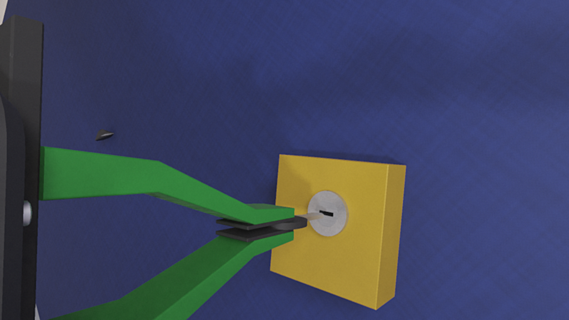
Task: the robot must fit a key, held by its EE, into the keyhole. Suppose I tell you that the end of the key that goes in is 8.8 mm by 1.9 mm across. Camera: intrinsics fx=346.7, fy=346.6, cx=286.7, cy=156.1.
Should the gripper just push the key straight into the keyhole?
No. Roll the key 3 deg clockwise, as seen from its rear end. Then slide it straight in.
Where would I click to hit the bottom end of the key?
(319, 214)
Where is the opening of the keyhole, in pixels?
(326, 213)
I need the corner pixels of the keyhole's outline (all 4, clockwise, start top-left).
(319, 209), (333, 212), (333, 217), (319, 214)
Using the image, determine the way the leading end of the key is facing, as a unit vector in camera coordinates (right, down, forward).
[0.61, 0.04, 0.79]
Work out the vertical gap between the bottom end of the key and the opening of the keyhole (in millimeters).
7 mm
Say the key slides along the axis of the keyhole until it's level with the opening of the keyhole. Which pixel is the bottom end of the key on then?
(326, 213)
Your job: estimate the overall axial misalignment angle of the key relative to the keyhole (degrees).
1 deg
